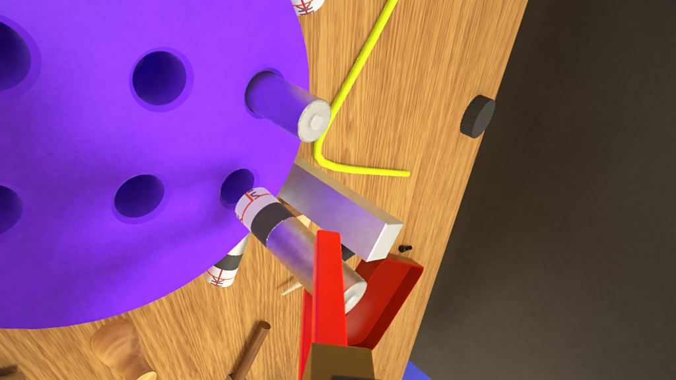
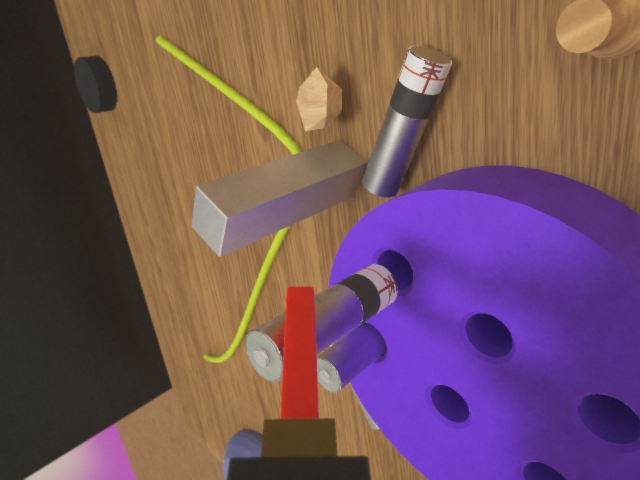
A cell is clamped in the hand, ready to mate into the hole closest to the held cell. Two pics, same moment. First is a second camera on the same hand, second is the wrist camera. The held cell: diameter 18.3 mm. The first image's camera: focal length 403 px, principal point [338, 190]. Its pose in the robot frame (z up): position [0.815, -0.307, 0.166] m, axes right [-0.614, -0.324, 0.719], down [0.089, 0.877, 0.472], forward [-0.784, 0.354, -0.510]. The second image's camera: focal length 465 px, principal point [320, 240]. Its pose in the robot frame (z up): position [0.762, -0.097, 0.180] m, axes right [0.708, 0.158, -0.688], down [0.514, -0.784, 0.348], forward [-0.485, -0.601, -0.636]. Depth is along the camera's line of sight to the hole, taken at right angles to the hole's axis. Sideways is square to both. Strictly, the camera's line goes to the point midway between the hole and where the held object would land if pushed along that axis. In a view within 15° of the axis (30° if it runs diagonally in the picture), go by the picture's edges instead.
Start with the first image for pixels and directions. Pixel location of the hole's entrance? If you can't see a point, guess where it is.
[240, 188]

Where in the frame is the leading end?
[252, 203]

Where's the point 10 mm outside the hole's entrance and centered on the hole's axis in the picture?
[253, 198]

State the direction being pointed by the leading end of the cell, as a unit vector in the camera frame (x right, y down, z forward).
[-0.68, -0.55, 0.49]

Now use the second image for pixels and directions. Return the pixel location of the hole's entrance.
[392, 272]

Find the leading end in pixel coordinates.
[379, 284]

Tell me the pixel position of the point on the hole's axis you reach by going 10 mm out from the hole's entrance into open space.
[378, 281]

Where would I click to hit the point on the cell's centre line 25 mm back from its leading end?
[341, 308]

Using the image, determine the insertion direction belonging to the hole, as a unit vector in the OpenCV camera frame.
[0.69, -0.35, 0.64]

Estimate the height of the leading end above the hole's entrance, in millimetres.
12 mm

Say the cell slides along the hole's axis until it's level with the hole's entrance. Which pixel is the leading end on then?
[396, 272]

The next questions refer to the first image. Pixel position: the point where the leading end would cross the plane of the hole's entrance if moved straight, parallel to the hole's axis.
[236, 190]

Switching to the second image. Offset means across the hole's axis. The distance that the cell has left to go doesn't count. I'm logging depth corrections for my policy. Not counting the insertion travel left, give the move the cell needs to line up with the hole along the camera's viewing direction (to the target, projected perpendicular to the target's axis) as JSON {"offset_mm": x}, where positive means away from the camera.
{"offset_mm": 2}

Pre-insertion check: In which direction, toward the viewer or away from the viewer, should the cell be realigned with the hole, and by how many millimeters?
Away from the viewer, 2 mm

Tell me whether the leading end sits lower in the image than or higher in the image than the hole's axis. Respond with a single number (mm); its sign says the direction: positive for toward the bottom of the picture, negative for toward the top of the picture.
1

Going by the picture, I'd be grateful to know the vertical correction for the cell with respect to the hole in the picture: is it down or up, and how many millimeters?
Up, 1 mm

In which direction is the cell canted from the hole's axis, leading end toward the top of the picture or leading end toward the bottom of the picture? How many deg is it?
Down, 1°

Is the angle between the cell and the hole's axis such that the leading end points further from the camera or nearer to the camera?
Further

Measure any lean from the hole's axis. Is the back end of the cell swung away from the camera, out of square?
No

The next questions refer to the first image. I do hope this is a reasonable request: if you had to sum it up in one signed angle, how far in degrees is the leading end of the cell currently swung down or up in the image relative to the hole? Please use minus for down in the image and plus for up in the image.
+5°

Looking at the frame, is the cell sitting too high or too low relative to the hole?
Too low

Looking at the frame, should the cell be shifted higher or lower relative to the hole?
Higher
